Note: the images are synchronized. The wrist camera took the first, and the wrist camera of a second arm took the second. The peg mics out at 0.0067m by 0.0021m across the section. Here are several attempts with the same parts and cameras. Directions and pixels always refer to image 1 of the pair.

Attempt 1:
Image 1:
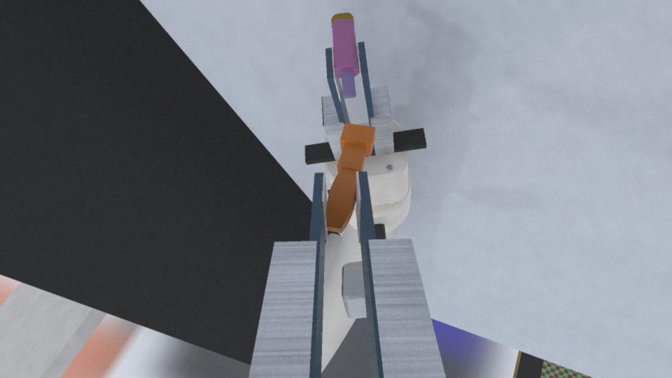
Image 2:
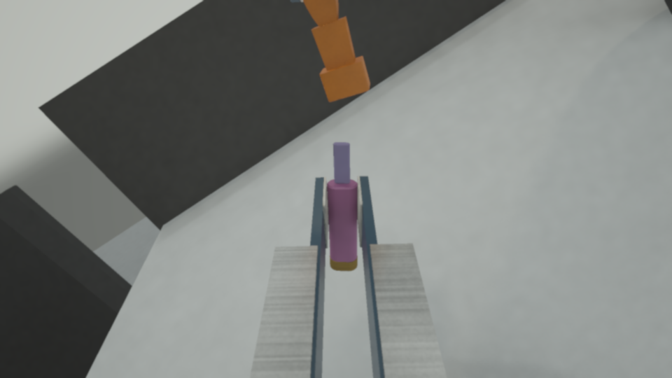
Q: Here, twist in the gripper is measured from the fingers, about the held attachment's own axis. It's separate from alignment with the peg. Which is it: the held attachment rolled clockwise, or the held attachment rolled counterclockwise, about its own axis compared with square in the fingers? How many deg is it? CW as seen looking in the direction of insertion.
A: counterclockwise, 3°

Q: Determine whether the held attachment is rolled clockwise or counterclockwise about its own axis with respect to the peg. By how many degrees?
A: clockwise, 2°
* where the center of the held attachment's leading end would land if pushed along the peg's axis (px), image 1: (356, 100)

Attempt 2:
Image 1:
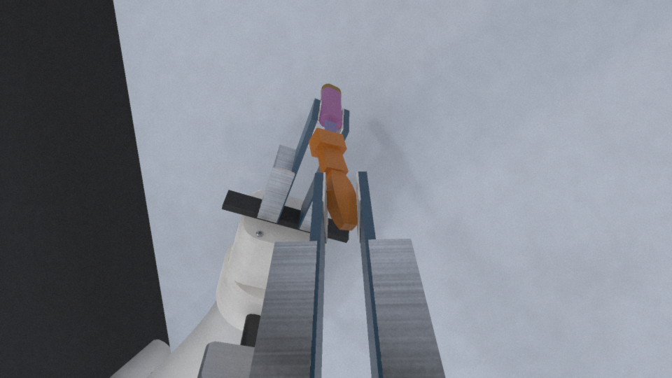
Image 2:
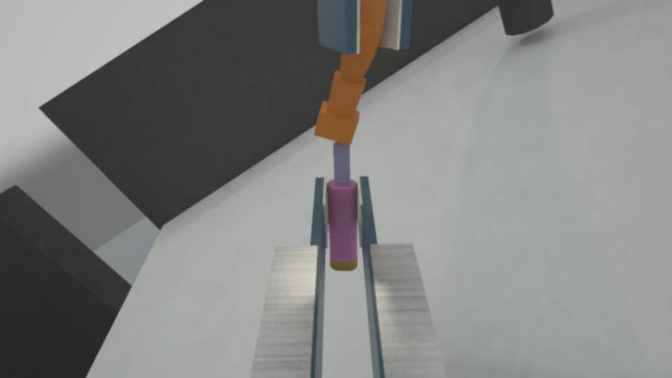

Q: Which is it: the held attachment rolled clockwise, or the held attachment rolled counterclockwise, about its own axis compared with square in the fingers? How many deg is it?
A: clockwise, 30°

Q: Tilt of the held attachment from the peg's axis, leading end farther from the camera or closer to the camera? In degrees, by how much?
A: closer, 15°

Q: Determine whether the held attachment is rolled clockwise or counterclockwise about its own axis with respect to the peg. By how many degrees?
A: clockwise, 1°
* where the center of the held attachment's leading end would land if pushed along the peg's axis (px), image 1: (325, 134)
